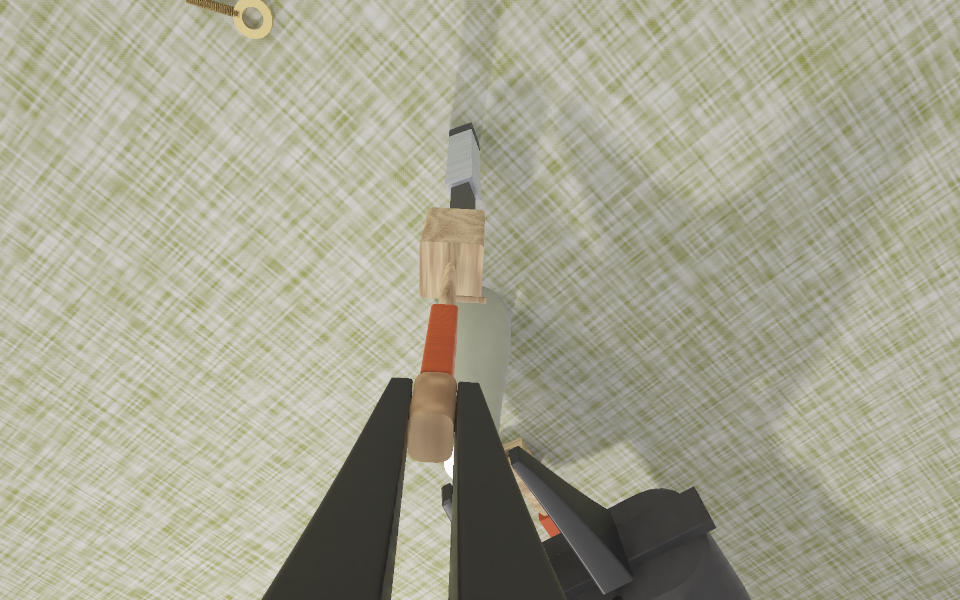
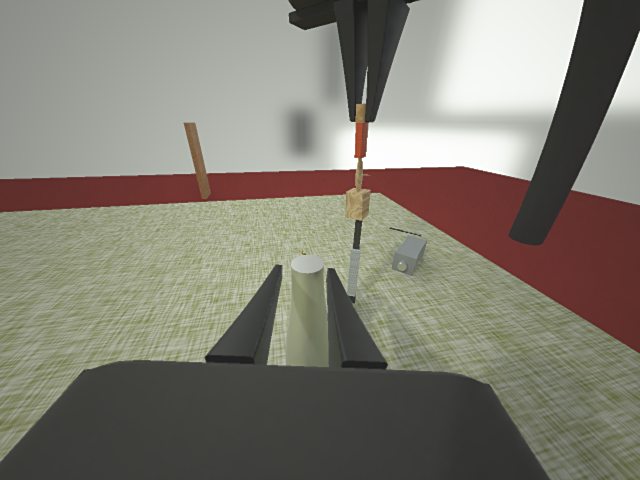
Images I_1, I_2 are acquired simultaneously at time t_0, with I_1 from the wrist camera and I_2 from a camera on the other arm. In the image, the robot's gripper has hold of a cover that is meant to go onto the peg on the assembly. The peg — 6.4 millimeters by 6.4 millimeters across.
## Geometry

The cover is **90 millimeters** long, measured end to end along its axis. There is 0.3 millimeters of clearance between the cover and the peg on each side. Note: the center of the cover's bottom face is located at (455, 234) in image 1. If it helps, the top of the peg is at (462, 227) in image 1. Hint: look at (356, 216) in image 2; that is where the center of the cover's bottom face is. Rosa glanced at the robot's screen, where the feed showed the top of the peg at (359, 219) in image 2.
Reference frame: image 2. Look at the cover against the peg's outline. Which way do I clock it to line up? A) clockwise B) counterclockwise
B

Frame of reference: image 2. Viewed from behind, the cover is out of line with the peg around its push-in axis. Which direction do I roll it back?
Counterclockwise

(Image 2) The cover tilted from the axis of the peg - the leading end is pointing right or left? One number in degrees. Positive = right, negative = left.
2

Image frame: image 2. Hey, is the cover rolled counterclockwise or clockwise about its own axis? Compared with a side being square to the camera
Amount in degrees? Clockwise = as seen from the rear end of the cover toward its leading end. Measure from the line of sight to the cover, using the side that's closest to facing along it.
Clockwise, 24°

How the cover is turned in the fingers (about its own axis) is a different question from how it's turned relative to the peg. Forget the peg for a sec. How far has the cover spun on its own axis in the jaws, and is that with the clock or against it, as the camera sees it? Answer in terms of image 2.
2 degrees against the clock
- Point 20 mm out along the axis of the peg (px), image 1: (461, 256)
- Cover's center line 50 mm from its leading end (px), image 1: (444, 322)
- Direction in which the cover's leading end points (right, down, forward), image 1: [0.02, -0.50, 0.87]
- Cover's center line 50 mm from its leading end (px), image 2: (360, 160)
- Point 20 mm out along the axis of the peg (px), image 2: (361, 199)
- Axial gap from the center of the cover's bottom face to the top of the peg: 3.2 mm
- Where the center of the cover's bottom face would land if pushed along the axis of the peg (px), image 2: (356, 219)
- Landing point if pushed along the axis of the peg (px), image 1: (455, 230)
